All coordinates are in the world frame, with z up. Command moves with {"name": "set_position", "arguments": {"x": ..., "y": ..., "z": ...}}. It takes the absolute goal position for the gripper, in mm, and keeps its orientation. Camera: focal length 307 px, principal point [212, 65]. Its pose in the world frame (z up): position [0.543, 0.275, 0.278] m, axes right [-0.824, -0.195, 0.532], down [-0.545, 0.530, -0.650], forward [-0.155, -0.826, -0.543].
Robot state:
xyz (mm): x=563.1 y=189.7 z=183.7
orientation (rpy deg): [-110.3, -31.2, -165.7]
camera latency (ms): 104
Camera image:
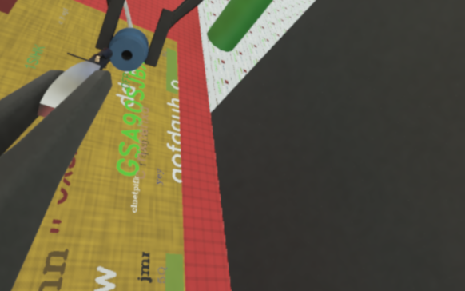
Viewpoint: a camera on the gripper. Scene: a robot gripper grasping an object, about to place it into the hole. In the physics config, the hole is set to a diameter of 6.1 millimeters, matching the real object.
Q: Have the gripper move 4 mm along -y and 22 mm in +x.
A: {"name": "set_position", "arguments": {"x": 585.1, "y": 185.7, "z": 183.7}}
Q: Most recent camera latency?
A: 104 ms
